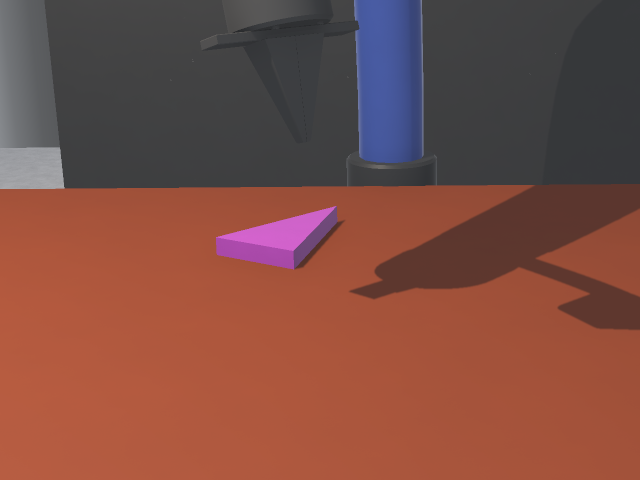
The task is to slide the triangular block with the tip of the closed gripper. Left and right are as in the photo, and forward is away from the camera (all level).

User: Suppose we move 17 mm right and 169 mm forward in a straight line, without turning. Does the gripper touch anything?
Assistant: No
